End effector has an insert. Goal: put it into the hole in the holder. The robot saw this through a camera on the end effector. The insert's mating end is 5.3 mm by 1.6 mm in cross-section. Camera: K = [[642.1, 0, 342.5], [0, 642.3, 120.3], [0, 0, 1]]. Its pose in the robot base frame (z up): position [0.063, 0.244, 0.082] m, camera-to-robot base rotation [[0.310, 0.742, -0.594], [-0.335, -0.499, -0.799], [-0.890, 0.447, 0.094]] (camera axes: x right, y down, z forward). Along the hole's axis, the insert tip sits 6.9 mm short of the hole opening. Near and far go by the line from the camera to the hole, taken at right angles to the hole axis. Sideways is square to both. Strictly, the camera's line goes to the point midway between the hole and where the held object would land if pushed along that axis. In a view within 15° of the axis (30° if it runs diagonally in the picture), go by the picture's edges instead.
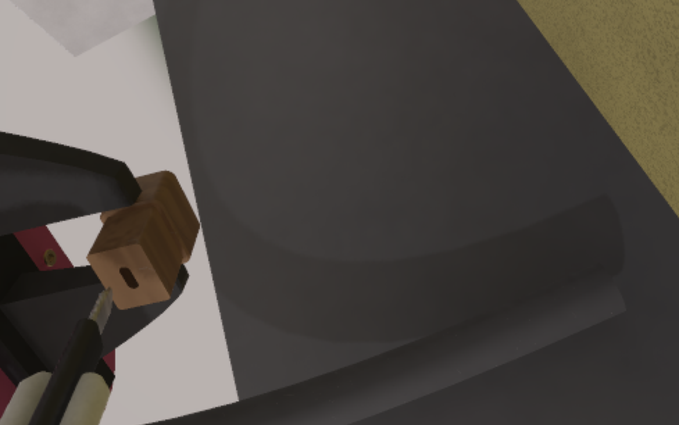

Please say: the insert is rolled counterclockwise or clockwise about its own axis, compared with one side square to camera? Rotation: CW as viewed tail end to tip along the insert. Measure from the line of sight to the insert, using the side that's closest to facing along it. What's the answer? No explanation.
Counterclockwise
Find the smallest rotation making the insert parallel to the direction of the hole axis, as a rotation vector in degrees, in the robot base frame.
[0, 0, 0]
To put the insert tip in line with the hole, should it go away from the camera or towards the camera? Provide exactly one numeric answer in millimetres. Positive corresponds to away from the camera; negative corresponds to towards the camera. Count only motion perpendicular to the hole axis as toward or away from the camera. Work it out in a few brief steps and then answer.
Tip at (110,290), hole at (128,277)
Gap along the axis ≈ 6.9 mm
Pushed straight in, it lands at (121,266)
Its miss has a component of 8.9 px towards the camera
Scale that way ≈ 3.64 px/mm
Offset = 8.9 / 3.64 = 2.4 mm
Answer: +2.4
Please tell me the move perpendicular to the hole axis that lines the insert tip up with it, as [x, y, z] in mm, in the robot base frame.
[1.4, -2.9, 0.6]
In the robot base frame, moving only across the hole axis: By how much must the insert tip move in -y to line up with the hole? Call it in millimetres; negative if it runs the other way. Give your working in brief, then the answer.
Move right ≈ 2.2 mm, along [0.44, -0.66, -0.60]
Move away from the camera ≈ 2.5 mm, along [0.18, -0.59, 0.78]
y: 2.2 × -0.66 + 2.5 × -0.59 = -2.9 mm
Answer: +2.9
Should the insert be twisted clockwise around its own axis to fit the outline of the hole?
No
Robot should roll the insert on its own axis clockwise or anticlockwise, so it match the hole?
anticlockwise
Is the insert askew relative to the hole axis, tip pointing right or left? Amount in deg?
0 deg
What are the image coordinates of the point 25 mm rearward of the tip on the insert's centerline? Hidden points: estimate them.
(59,405)
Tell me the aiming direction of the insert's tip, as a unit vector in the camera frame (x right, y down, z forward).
[0.01, -0.49, 0.87]
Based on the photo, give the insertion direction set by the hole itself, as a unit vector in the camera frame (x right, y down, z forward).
[0.01, -0.49, 0.87]
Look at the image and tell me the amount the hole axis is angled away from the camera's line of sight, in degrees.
46 deg
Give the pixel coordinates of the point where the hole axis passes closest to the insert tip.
(118,303)
